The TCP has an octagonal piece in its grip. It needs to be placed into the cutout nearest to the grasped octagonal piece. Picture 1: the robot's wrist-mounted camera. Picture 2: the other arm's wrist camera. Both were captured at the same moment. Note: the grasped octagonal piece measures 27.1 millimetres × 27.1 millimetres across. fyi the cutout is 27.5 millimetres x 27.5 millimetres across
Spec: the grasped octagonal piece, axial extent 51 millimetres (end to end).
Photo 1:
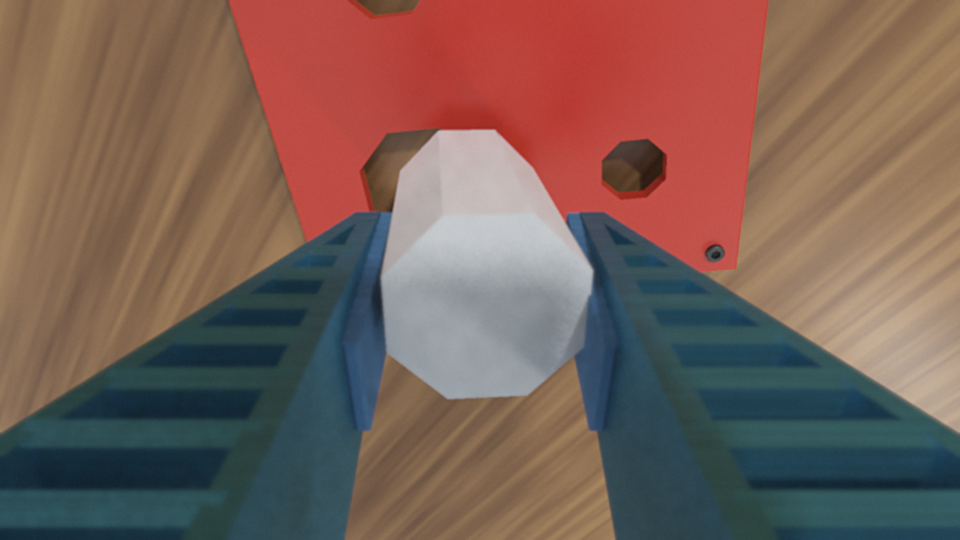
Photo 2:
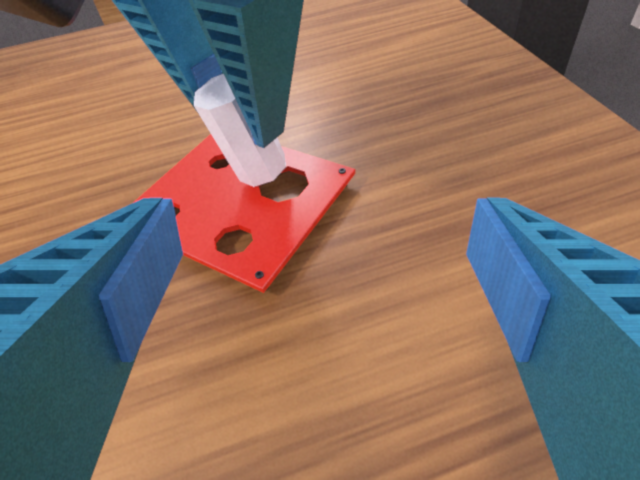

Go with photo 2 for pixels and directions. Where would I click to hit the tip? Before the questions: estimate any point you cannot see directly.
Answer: (262, 167)

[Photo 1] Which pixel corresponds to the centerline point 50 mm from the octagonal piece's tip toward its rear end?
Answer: (487, 309)

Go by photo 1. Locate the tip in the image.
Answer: (467, 195)

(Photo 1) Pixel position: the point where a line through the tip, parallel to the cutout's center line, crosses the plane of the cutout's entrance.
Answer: (470, 176)

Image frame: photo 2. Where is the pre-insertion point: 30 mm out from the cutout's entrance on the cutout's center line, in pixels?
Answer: (273, 139)

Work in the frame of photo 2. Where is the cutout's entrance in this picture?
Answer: (283, 183)

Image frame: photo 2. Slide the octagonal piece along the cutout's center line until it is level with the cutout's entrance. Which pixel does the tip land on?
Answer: (265, 180)

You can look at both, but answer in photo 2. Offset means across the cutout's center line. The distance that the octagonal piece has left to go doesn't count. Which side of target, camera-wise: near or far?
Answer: Far.

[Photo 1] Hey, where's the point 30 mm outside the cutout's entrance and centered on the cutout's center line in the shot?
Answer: (401, 259)

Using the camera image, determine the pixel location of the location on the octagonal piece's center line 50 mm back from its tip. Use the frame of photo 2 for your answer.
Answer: (221, 90)

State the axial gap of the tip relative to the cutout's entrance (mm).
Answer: 9.5 mm

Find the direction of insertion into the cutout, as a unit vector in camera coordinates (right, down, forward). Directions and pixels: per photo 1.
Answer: [0.06, -0.54, 0.84]

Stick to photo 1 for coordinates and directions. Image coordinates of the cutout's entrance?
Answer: (424, 189)

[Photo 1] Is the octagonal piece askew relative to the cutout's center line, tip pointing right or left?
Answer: Left

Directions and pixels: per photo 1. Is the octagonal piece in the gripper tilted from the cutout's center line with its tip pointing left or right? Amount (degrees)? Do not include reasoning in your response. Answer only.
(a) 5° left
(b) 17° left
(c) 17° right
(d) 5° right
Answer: a

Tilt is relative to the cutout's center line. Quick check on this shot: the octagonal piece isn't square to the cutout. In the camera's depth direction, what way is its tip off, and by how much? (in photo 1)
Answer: Away from the camera, 10°
